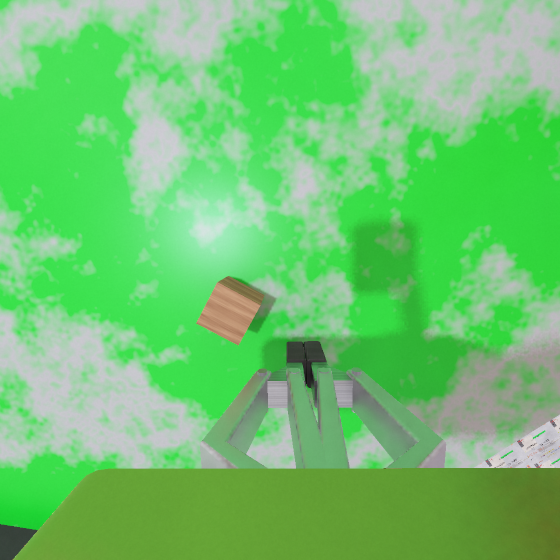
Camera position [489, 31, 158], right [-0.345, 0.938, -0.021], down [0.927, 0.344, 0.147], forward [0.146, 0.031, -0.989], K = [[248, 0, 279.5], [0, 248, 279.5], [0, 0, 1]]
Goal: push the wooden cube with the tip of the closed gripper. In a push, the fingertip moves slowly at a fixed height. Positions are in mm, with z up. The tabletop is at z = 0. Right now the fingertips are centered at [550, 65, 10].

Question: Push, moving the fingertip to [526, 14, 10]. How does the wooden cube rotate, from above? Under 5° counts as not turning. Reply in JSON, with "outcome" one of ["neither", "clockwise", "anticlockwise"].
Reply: {"outcome": "anticlockwise"}

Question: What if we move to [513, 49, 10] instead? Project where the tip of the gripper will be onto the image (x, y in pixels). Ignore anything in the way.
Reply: [299, 291]

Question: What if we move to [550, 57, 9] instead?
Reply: [291, 348]

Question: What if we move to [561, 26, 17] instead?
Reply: [237, 353]
